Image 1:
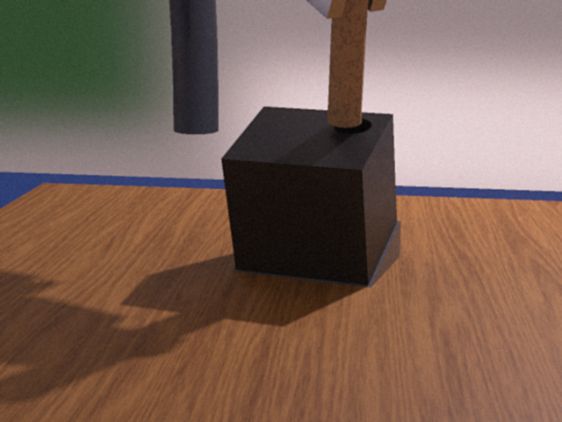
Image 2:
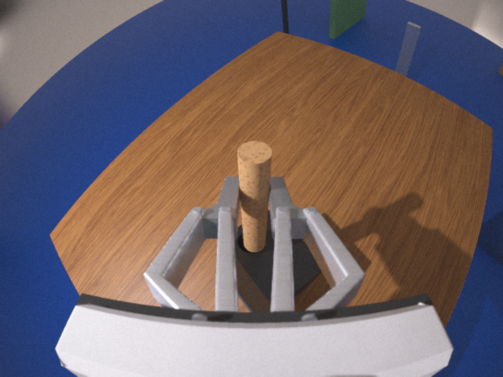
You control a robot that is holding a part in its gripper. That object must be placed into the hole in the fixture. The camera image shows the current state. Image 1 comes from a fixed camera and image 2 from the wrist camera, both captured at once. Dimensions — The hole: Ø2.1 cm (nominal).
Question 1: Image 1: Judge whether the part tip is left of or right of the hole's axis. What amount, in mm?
left, 4.6 mm
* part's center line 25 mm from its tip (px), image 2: [254, 227]
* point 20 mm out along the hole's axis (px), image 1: [350, 92]
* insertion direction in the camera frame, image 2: [-0.13, 0.63, 0.76]
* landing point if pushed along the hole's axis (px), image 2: [254, 244]
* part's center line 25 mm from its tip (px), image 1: [346, 77]
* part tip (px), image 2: [254, 242]
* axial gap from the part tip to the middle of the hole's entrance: 3.6 mm
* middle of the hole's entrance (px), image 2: [249, 242]
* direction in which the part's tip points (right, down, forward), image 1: [-0.02, 0.90, 0.43]
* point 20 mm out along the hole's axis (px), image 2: [252, 230]
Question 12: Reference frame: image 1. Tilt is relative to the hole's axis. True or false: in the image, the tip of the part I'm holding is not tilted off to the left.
False
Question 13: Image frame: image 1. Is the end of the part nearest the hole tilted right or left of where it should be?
left
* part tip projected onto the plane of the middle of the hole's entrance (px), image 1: [344, 127]
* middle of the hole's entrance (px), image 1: [352, 125]
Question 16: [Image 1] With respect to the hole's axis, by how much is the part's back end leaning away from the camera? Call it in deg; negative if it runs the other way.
5
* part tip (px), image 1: [344, 121]
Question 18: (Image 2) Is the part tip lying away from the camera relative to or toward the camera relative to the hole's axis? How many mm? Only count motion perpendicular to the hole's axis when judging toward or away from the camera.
toward, 1.0 mm
